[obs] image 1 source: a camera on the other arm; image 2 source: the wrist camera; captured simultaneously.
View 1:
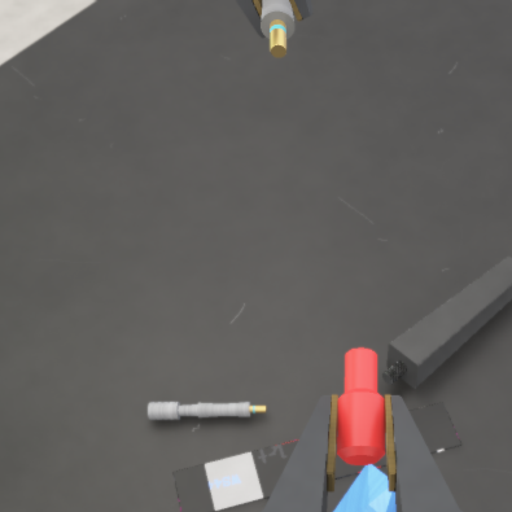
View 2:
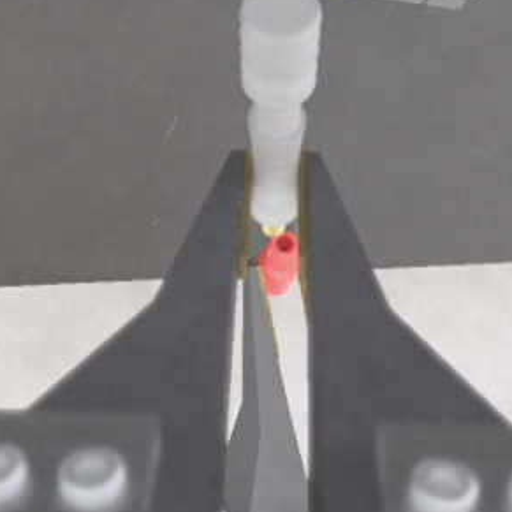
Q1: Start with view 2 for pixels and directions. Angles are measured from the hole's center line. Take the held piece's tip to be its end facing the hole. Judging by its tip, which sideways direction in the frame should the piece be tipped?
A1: Left

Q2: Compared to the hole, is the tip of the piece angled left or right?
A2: Right.

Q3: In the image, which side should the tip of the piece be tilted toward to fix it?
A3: Left

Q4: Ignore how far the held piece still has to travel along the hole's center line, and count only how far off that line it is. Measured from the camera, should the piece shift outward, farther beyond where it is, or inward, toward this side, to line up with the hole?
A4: Outward

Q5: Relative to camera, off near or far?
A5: Near

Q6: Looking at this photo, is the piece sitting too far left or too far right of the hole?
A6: It's sitting too far left.

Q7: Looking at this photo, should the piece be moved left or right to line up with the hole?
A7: It should be moved right.

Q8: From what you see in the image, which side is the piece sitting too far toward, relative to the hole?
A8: The left
